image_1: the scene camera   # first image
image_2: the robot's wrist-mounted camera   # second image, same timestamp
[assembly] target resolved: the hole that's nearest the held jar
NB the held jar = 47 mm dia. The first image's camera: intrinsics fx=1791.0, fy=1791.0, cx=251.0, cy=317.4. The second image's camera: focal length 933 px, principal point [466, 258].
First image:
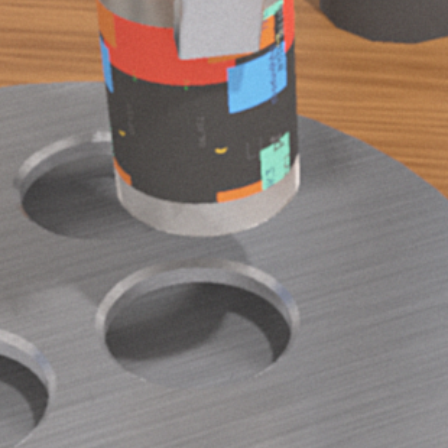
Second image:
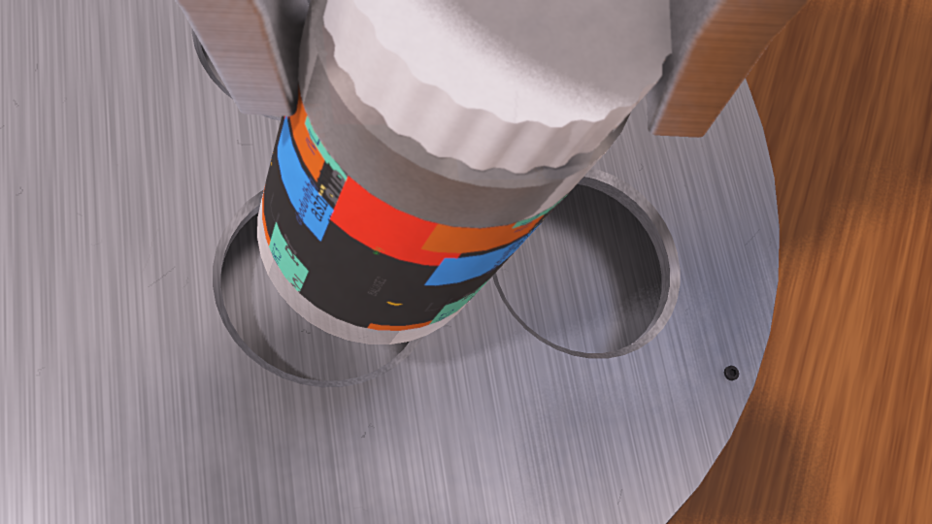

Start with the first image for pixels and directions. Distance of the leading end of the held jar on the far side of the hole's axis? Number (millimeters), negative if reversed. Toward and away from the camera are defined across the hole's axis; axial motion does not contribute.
5

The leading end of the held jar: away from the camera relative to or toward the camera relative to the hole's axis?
away

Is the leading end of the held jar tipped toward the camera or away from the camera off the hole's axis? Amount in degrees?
toward, 1°

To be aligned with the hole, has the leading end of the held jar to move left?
yes

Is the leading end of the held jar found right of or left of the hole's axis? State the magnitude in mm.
right, 4 mm

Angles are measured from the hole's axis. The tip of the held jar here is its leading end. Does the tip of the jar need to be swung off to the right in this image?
No.

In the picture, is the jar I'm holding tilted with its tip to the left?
No
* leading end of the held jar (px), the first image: [208, 187]
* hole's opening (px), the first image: [197, 320]
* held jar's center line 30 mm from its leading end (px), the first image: [201, 87]
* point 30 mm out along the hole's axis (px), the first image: [194, 231]
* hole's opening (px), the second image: [328, 277]
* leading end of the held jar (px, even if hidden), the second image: [372, 237]
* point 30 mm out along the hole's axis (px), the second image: [346, 232]
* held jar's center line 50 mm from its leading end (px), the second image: [437, 116]
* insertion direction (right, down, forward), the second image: [-0.27, 0.34, 0.90]
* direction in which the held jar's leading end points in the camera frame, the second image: [-0.30, 0.37, 0.88]
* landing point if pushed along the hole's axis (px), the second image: [343, 297]
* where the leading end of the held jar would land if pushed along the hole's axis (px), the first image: [211, 308]
